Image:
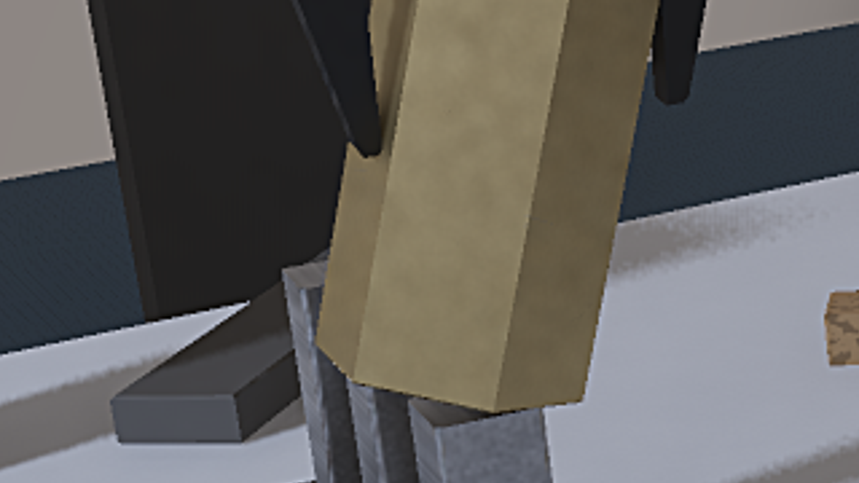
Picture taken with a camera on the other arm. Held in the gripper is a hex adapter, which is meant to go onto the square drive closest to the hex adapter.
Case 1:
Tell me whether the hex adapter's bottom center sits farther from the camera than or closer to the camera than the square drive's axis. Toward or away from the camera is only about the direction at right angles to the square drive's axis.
Closer

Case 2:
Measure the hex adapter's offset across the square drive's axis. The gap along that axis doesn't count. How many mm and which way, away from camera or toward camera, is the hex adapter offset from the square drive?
2 mm toward the camera.

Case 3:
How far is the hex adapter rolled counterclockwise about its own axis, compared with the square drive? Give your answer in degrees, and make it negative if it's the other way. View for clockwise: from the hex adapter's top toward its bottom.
2.5

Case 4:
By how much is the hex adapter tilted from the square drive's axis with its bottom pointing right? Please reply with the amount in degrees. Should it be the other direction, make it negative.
-17.4

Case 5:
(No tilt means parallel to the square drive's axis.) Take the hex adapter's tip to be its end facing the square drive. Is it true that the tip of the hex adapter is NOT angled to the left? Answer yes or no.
no

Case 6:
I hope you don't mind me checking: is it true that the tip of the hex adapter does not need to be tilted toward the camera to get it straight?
Yes

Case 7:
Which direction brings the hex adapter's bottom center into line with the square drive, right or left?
Right

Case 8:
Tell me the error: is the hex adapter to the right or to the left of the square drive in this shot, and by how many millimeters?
To the left, 2 millimeters

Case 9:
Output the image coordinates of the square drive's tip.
(474, 402)

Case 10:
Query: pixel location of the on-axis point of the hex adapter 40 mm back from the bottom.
(511, 23)

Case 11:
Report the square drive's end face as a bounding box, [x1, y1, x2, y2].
[406, 377, 545, 429]

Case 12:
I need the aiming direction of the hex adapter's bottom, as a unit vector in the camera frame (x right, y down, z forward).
[-0.20, 0.96, 0.20]

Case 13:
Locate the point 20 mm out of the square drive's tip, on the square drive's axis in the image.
(451, 232)

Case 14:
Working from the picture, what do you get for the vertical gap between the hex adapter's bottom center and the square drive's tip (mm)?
4 mm

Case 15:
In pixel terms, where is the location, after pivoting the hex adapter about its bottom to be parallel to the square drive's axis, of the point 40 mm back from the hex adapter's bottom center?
(398, 21)

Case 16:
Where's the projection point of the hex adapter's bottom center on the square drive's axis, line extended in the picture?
(469, 366)

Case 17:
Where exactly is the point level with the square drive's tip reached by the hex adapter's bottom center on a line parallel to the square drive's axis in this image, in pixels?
(453, 411)

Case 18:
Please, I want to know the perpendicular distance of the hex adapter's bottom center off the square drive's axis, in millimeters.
3 mm
